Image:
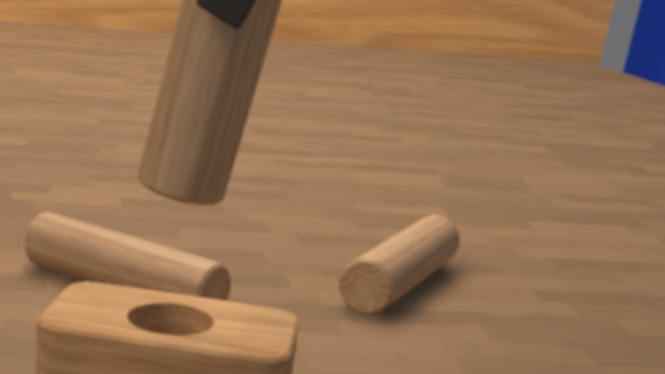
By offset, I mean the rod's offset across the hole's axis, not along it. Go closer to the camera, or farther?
Farther.
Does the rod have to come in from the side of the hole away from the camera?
No
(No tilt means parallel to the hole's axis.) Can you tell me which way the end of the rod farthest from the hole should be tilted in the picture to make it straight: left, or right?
Left
